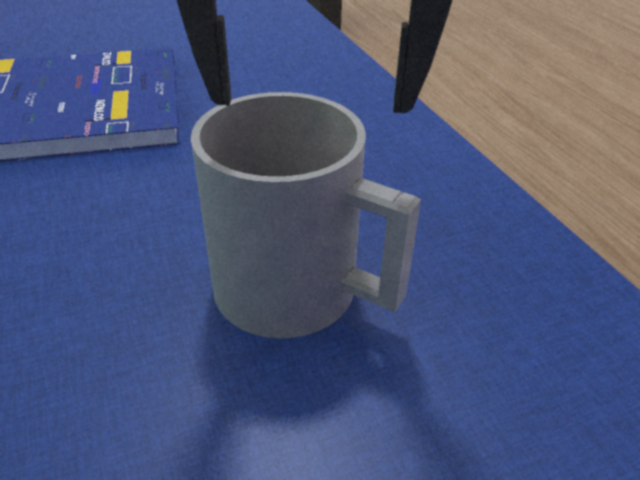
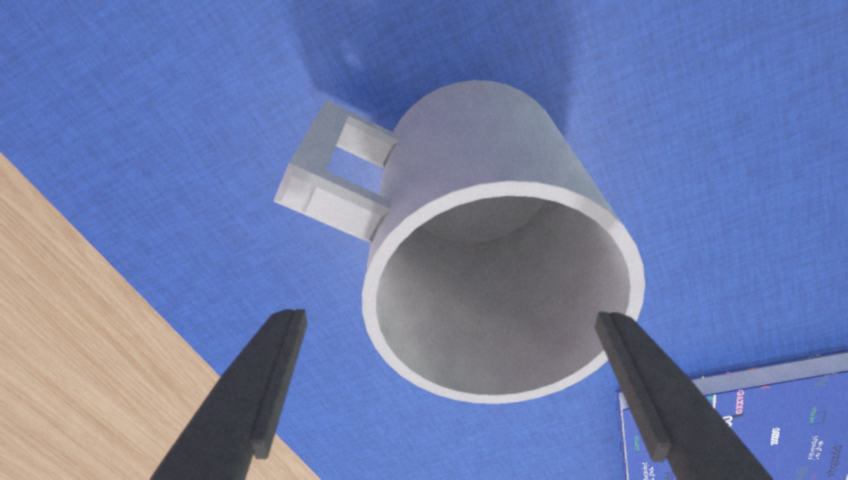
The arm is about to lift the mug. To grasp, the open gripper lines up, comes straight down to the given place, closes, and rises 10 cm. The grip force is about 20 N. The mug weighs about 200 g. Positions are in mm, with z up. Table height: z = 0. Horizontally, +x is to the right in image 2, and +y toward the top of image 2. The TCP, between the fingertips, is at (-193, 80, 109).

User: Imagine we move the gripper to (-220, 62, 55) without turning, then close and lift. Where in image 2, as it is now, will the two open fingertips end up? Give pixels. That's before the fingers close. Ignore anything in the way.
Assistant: (263, 252) and (454, 254)

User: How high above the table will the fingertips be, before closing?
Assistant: 55 mm

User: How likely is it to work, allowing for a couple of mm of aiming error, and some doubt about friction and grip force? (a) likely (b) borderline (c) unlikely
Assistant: a
